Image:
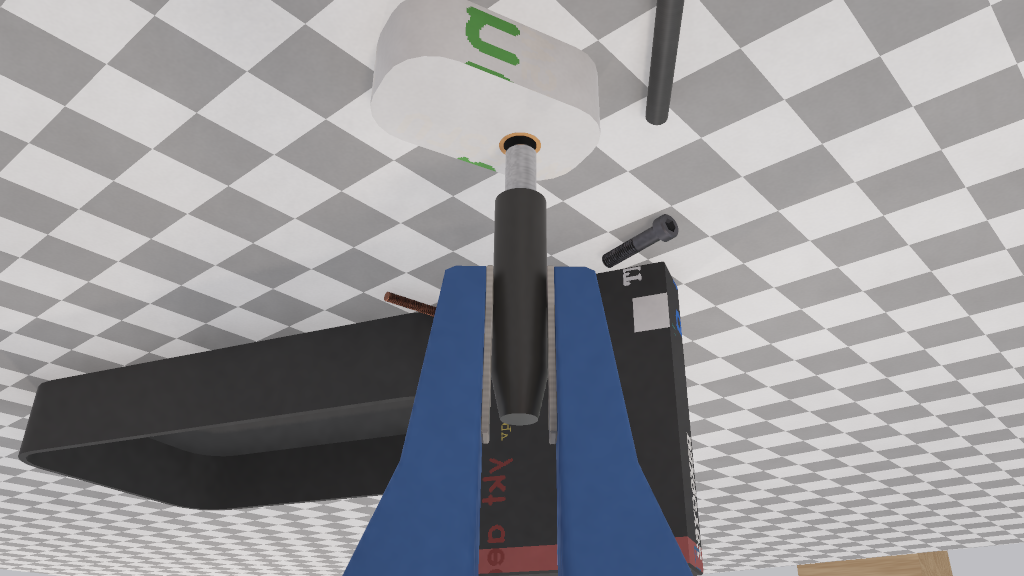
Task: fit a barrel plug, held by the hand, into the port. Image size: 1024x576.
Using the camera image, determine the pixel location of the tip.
[521, 150]
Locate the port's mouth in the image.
[520, 145]
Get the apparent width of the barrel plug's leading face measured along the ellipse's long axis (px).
21 px
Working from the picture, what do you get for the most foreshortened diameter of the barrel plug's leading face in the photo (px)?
13 px
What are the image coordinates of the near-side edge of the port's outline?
[520, 135]
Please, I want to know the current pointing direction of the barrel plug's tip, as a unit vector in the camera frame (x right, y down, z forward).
[0.01, -0.89, 0.45]
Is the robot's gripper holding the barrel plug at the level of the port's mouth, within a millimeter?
No
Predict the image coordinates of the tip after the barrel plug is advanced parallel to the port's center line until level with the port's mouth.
[521, 133]
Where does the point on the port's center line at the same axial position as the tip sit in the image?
[519, 162]
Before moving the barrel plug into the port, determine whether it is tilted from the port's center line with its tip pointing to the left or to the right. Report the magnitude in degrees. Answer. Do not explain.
0 degrees
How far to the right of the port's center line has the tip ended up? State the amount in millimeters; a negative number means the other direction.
0.2
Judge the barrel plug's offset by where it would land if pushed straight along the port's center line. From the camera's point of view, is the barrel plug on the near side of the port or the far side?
The near side.
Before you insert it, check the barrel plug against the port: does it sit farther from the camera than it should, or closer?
Closer
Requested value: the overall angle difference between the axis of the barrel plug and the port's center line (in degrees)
0 degrees
